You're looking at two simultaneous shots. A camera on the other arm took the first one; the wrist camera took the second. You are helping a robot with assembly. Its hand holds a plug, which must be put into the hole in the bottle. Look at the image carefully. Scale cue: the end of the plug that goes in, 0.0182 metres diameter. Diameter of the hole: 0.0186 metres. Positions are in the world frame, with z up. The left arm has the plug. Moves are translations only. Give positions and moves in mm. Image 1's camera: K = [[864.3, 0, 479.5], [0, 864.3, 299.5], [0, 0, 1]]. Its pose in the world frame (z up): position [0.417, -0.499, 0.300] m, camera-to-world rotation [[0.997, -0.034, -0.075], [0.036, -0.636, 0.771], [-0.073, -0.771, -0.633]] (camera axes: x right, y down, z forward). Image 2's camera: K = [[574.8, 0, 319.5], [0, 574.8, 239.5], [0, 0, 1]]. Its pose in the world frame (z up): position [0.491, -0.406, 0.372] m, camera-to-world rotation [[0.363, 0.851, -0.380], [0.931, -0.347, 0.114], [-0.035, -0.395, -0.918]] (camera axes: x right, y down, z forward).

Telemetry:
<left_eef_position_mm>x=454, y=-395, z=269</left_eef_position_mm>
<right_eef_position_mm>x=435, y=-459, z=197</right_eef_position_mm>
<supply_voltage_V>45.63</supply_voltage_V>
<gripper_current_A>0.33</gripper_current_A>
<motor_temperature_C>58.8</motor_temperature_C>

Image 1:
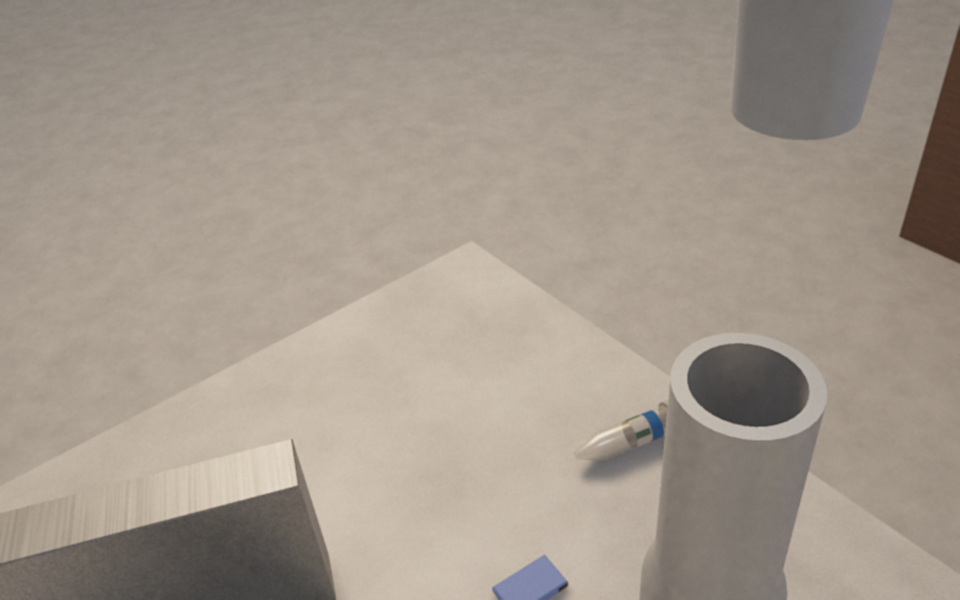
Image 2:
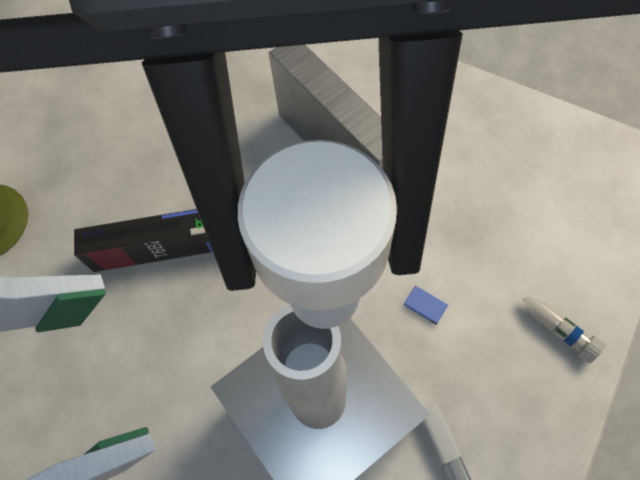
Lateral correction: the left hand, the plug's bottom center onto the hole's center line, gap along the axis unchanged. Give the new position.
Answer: x=452, y=-403, z=269

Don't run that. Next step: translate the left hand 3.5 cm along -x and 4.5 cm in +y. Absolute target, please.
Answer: x=419, y=-350, z=269
